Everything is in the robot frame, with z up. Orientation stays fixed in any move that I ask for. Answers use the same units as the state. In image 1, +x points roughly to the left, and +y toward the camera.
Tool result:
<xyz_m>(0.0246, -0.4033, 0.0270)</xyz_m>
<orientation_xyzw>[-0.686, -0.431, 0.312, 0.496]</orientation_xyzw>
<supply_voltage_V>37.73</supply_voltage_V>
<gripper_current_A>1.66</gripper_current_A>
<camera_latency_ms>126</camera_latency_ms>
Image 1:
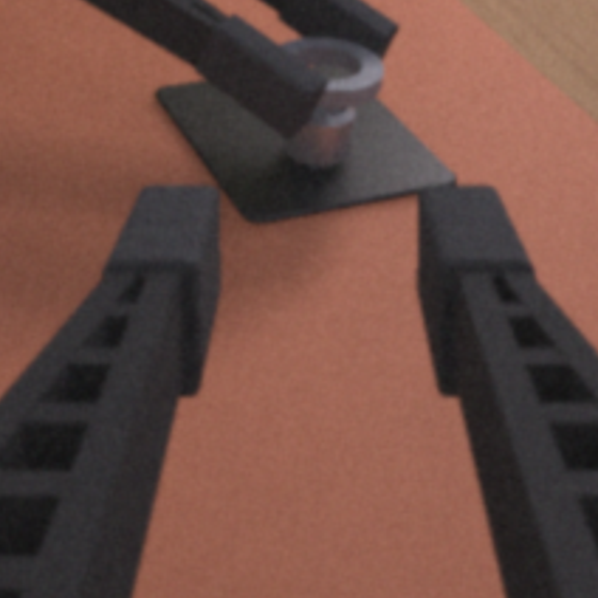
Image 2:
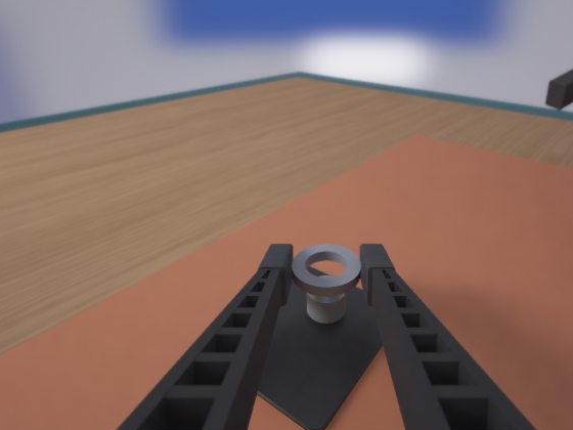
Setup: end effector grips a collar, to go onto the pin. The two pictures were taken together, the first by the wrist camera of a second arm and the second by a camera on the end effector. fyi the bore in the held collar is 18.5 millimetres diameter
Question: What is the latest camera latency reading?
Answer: 126 ms
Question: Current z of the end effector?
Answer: 0.0270
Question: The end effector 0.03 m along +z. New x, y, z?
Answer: (0.0246, -0.4033, 0.0570)
